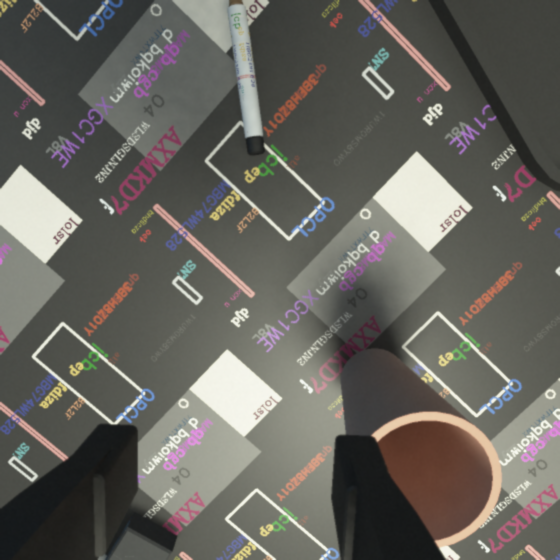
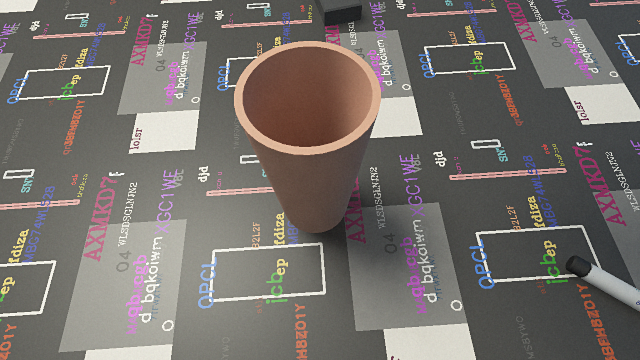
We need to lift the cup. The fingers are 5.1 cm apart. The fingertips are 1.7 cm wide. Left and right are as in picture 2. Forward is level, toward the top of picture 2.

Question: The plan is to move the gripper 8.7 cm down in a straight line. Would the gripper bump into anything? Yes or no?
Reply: No
